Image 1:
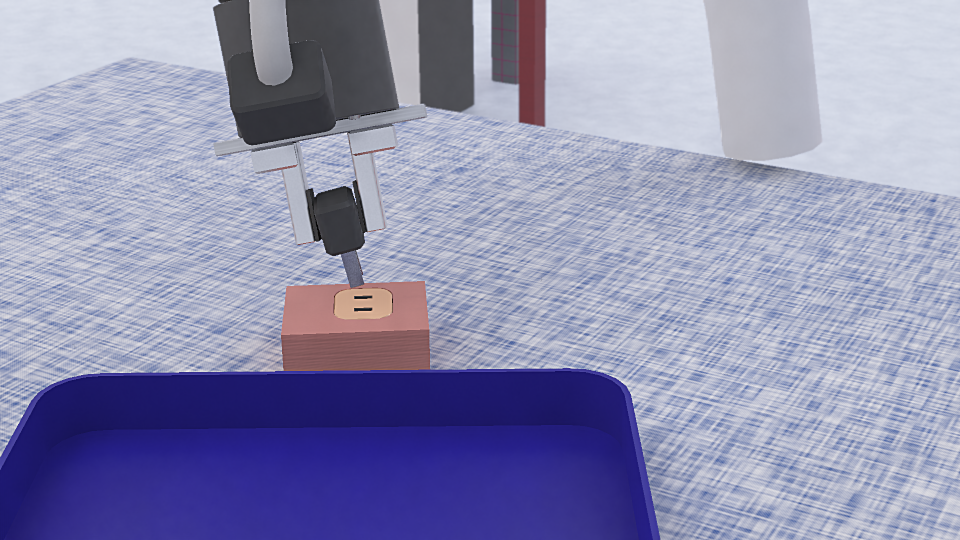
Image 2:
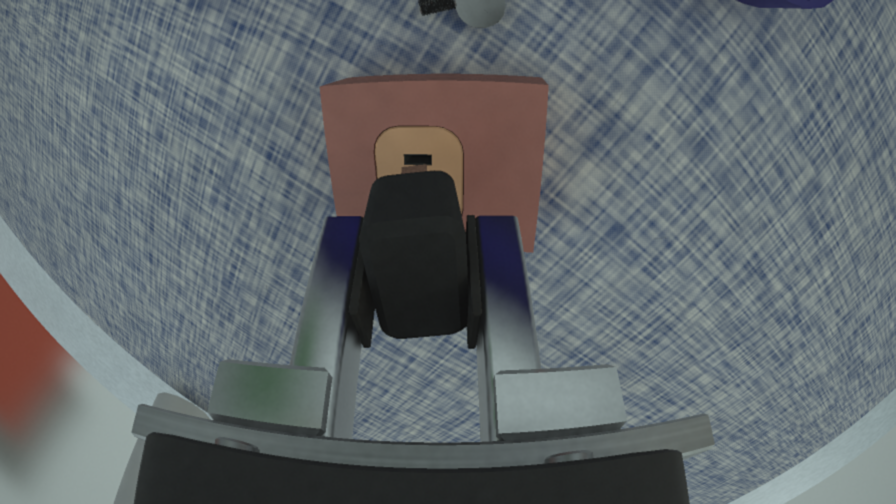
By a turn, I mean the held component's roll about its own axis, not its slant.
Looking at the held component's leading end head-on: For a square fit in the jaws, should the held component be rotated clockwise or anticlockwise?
Anticlockwise
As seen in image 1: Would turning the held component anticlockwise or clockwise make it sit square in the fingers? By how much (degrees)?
Clockwise, 4°
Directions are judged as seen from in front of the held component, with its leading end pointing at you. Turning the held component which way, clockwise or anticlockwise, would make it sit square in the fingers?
Anticlockwise
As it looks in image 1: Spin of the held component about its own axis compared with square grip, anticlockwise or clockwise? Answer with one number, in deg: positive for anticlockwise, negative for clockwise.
4
